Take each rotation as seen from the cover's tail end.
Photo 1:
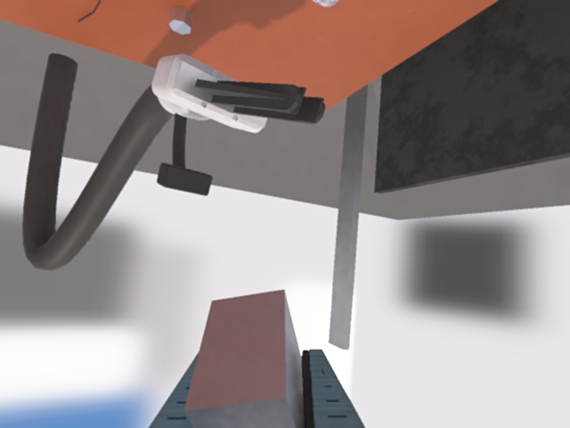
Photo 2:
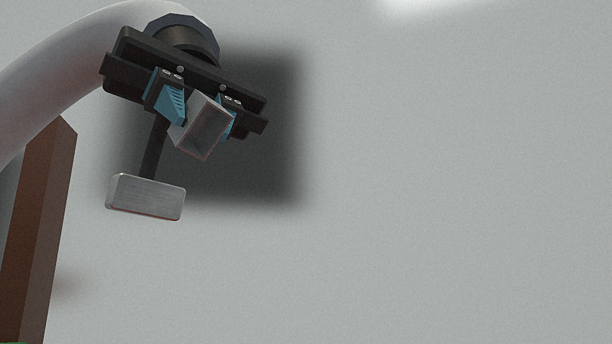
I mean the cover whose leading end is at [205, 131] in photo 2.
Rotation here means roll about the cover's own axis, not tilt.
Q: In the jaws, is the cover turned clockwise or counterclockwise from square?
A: Counterclockwise
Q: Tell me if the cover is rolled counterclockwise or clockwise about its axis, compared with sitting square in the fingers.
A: Counterclockwise
